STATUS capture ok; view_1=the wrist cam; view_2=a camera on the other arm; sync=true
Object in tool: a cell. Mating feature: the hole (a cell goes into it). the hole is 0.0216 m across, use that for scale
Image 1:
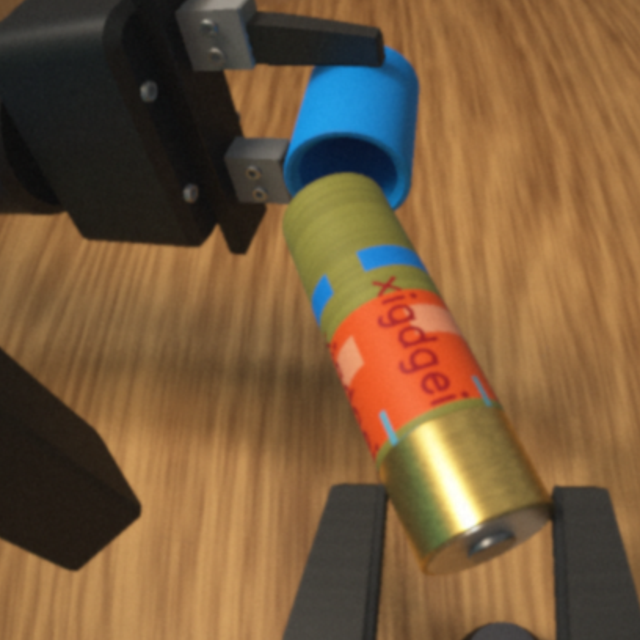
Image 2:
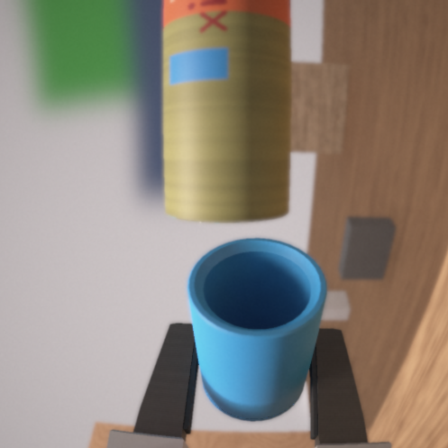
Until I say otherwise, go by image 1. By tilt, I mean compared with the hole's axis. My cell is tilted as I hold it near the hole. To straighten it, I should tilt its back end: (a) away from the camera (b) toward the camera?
a
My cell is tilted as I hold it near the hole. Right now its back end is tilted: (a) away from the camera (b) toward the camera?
b
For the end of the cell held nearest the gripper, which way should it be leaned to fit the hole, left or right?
left
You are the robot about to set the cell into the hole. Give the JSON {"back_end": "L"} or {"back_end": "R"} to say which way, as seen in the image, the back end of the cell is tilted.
{"back_end": "R"}
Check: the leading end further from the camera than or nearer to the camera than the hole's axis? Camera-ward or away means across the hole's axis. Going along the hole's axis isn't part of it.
Nearer
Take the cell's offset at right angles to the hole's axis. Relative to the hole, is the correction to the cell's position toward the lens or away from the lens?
Away from the lens
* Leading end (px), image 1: (333, 215)
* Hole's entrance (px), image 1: (346, 180)
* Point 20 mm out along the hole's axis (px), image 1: (335, 248)
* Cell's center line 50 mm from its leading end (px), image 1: (434, 427)
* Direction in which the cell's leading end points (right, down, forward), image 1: [-0.38, -0.79, 0.49]
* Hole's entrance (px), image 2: (257, 280)
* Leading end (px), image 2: (227, 211)
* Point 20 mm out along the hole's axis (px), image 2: (259, 194)
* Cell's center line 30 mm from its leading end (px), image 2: (227, 36)
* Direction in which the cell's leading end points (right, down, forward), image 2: [0.00, 0.95, 0.32]
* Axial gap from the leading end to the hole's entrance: 16.2 mm
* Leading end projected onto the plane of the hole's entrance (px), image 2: (229, 279)
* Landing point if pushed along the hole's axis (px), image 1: (344, 161)
